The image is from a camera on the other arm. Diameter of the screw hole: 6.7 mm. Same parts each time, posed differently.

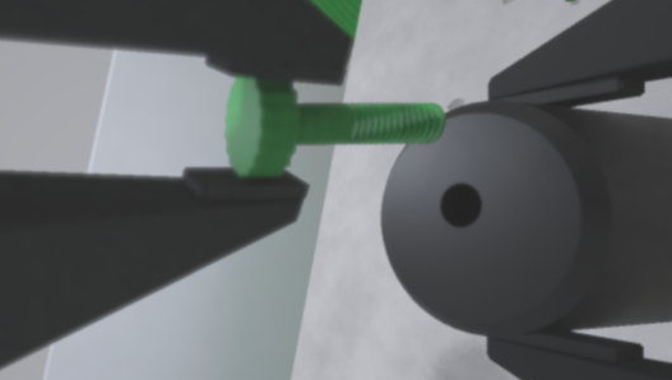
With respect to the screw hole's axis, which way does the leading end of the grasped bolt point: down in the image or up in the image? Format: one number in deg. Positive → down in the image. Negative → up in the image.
-4

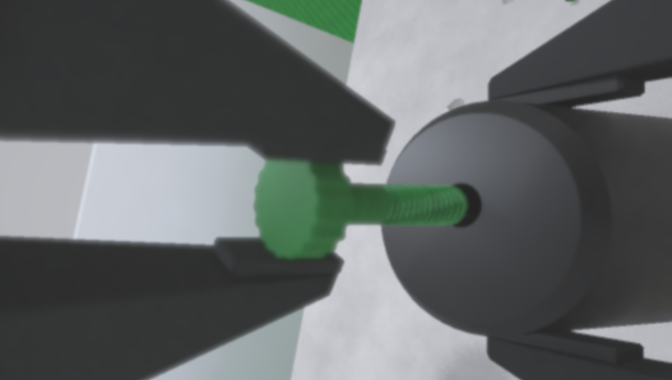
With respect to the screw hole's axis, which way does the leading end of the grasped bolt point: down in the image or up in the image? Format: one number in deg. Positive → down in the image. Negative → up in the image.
0

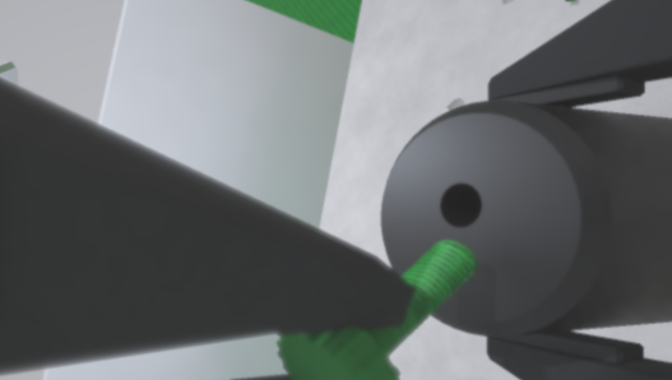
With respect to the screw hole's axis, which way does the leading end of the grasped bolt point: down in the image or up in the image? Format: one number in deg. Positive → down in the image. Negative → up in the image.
-31

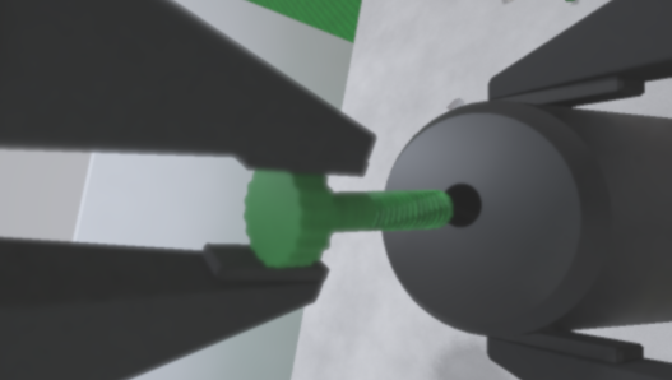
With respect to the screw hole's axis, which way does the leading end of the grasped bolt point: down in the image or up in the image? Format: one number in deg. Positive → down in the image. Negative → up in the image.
-2

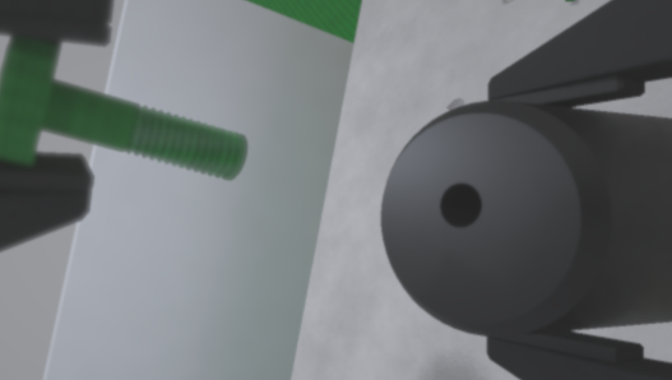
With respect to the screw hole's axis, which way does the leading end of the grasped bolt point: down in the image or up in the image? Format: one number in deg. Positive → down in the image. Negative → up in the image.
12

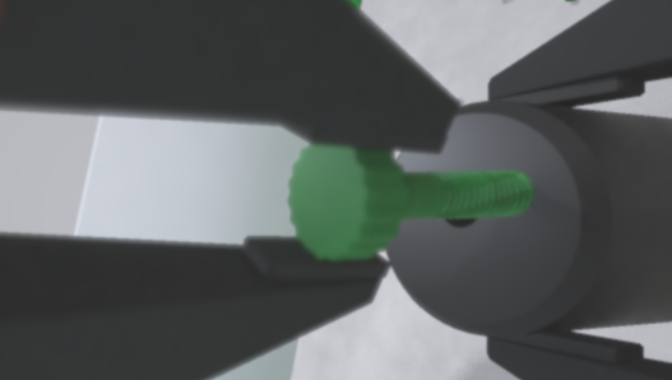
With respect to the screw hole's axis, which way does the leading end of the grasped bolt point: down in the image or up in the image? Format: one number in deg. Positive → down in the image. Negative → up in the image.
-2

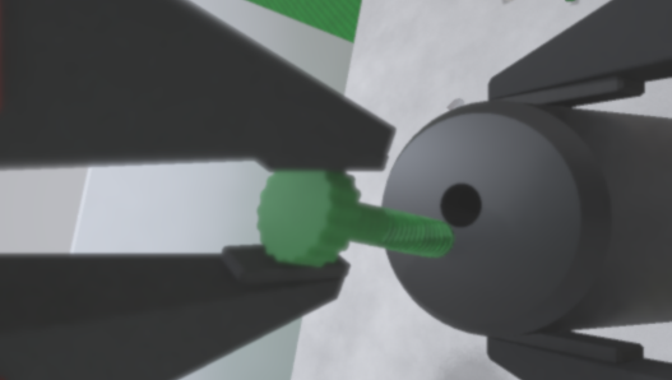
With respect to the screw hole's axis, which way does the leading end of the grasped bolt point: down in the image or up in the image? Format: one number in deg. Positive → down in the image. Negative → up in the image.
9

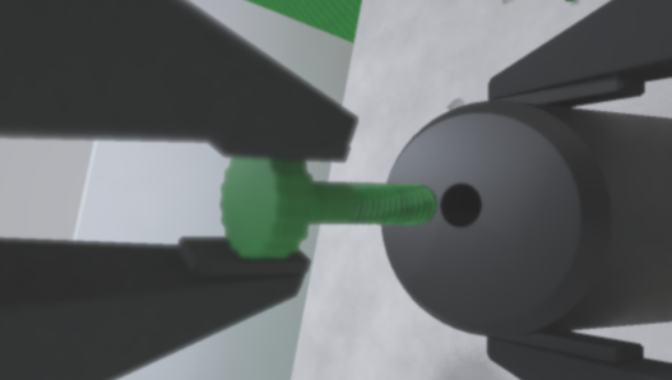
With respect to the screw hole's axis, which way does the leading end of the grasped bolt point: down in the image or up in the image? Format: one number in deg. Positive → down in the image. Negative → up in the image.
0
